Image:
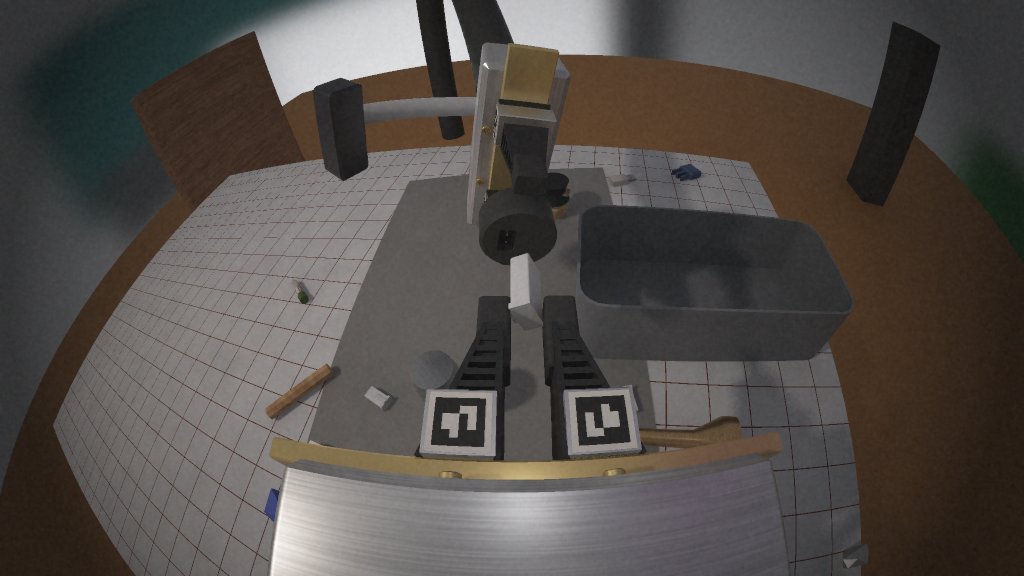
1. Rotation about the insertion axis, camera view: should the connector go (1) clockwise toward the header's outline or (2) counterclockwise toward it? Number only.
1
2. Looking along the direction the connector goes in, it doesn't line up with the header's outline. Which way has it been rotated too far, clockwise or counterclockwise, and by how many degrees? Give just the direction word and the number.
counterclockwise 33.0
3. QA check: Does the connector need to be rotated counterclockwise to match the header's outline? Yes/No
No
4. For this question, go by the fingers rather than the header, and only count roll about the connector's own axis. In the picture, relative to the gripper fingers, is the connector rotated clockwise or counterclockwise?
It's rotated counterclockwise.
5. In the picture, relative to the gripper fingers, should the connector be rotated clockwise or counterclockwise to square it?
It should be rotated clockwise.
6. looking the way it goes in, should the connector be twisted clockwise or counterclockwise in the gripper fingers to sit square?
clockwise
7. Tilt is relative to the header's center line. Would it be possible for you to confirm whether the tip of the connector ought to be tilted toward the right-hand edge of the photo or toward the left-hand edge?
It ought to be tilted toward the left-hand edge.
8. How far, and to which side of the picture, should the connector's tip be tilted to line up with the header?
4.2° to the left
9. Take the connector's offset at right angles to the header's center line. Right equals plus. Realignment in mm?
-6.1 mm
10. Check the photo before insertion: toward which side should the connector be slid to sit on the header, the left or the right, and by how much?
The left, 6.1 mm
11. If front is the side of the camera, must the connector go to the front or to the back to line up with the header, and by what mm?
To the back, 12.5 mm.
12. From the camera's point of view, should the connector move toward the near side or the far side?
Toward the far side.
